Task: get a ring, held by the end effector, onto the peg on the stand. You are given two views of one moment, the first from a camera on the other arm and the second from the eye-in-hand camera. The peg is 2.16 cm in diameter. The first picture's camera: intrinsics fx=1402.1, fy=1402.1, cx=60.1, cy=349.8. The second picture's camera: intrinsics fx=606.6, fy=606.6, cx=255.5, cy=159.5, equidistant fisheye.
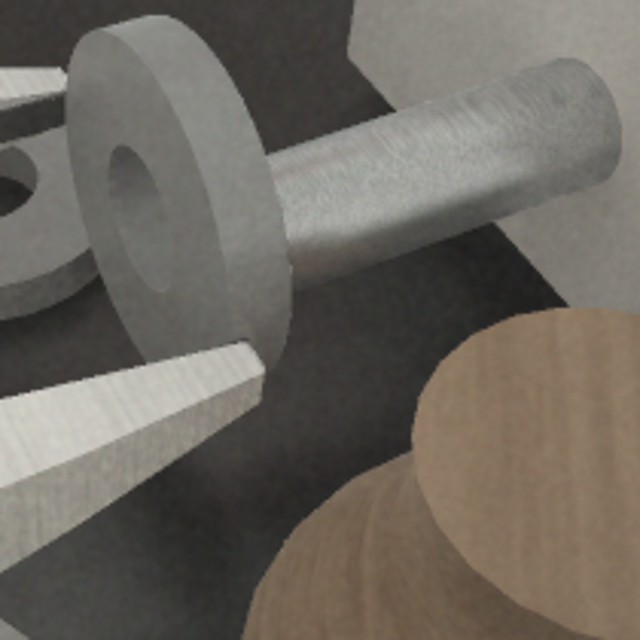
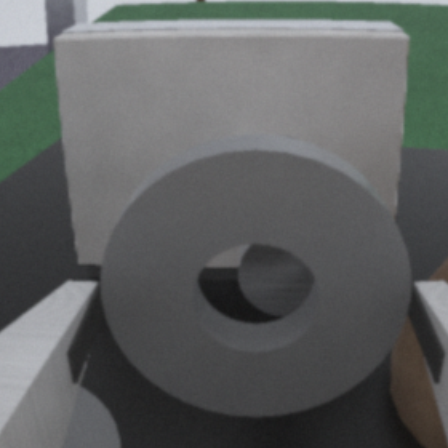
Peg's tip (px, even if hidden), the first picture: [248, 235]
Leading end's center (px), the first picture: [197, 201]
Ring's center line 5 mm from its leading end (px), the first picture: [168, 210]
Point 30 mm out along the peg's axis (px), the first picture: [70, 296]
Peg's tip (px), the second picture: [289, 274]
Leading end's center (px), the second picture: [256, 274]
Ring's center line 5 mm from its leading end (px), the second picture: [256, 287]
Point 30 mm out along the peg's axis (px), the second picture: [297, 366]
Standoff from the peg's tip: 5 mm
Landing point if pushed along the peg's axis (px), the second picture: [256, 261]
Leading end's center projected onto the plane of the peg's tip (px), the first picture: [228, 191]
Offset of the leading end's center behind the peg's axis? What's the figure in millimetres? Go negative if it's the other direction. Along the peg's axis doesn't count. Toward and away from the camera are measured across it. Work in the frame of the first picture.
+2
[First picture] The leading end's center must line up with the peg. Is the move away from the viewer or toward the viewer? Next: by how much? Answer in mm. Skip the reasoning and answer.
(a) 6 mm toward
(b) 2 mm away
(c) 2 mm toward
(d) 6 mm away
c
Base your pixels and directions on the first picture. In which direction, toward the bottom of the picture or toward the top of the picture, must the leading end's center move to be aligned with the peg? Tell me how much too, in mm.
Down, 7 mm
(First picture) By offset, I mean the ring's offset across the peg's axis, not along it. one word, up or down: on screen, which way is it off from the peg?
up
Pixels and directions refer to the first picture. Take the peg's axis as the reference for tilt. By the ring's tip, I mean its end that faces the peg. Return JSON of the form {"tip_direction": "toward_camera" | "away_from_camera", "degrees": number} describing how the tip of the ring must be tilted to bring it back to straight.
{"tip_direction": "toward_camera", "degrees": 1.6}
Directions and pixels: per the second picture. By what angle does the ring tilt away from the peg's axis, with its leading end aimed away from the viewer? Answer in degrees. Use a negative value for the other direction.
+2.0
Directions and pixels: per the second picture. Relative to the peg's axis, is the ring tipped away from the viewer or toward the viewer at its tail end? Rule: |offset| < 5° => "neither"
neither
